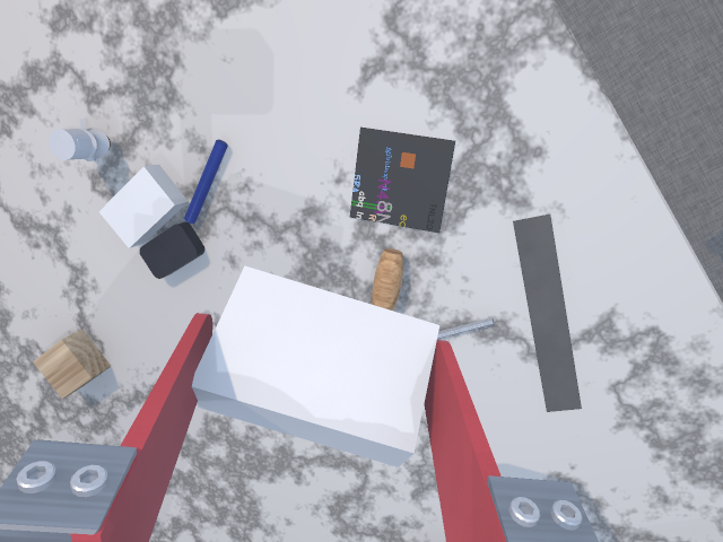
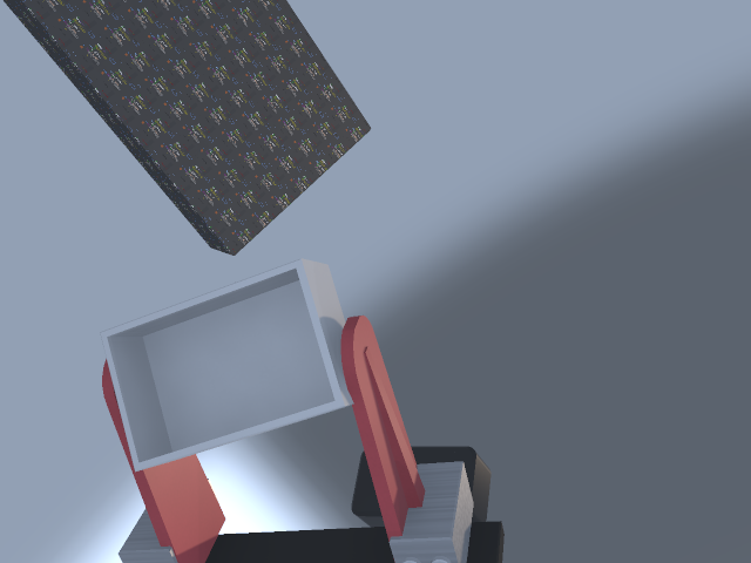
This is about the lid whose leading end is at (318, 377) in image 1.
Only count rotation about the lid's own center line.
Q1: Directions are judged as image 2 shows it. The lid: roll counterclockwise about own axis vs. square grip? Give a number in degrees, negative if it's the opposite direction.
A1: 11.5
